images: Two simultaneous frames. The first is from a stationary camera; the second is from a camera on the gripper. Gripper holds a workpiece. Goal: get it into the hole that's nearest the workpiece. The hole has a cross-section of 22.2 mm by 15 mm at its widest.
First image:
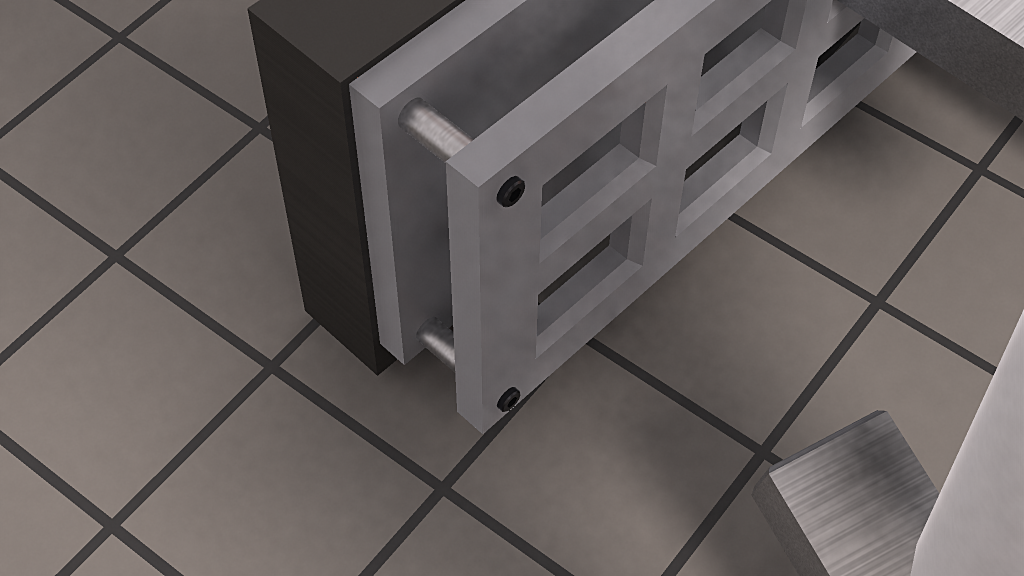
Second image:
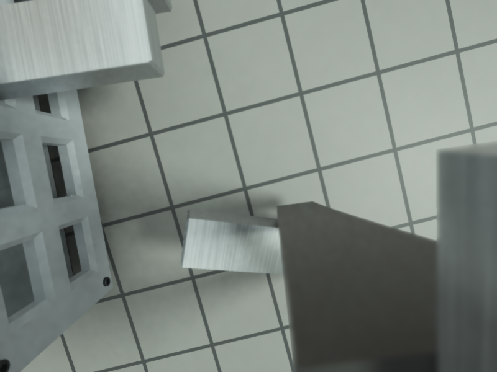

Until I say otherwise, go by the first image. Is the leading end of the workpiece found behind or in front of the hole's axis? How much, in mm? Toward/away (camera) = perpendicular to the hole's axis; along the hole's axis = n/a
In front, 0.8 mm
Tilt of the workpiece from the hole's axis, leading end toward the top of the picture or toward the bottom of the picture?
Up
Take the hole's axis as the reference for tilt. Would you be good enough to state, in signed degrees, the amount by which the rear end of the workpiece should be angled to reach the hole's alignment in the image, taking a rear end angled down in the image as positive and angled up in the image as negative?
-20.3°
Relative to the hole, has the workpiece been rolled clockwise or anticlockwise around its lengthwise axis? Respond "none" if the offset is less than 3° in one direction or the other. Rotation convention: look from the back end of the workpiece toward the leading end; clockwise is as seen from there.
Anticlockwise
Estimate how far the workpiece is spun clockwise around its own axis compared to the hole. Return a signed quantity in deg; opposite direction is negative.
-6.1
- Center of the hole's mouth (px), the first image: (593, 279)
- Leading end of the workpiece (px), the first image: (814, 448)
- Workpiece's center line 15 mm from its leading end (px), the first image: (868, 536)
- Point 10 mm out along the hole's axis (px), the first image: (639, 316)
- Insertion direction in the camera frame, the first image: [-0.71, -0.59, 0.39]
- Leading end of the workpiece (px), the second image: (184, 236)
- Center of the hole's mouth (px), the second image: (80, 250)
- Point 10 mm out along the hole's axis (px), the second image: (103, 247)
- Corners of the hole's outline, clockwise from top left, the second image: (62, 229), (85, 221), (94, 269), (73, 283)
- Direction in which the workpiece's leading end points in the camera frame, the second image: [-0.97, -0.13, -0.21]
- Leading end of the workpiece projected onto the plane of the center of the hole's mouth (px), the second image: (78, 250)
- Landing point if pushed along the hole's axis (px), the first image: (595, 274)
